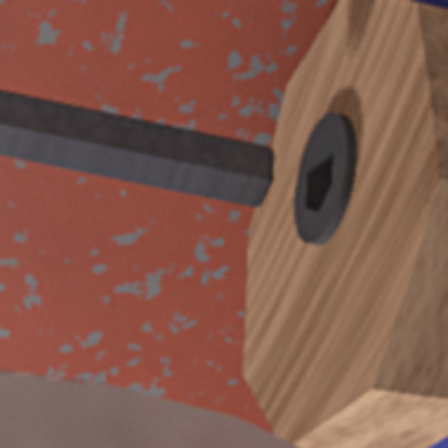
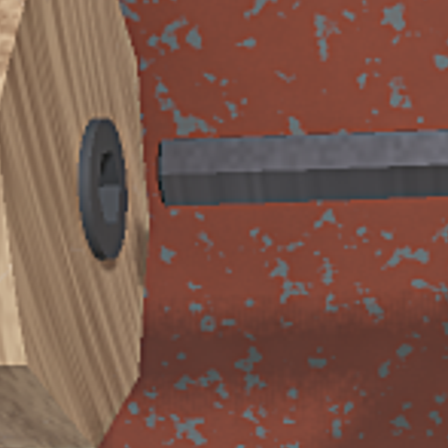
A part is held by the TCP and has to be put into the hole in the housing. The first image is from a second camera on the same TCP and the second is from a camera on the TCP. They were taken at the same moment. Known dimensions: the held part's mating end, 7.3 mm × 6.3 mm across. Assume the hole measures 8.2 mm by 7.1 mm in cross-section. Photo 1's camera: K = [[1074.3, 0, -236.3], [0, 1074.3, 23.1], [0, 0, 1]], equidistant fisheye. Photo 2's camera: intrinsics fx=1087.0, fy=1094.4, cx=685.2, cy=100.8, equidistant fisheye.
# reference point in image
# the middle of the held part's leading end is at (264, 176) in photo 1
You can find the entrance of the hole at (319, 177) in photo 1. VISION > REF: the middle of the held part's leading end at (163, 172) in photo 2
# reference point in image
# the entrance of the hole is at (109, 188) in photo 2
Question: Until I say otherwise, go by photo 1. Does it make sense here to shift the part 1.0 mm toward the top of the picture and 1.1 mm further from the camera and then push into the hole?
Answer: No. That move goes the wrong way. Shift the part 1.0 mm toward the top of the picture and 1.1 mm nearer to the camera. Then slide it straight in.
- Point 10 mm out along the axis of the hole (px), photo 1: (232, 160)
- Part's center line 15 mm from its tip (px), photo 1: (130, 149)
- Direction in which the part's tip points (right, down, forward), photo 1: [0.97, 0.20, -0.16]
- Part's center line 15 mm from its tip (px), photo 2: (311, 167)
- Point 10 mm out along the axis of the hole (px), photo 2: (205, 185)
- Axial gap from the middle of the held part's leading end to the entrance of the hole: 5.8 mm
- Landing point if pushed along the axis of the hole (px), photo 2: (107, 174)
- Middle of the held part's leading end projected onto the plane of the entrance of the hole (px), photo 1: (313, 186)
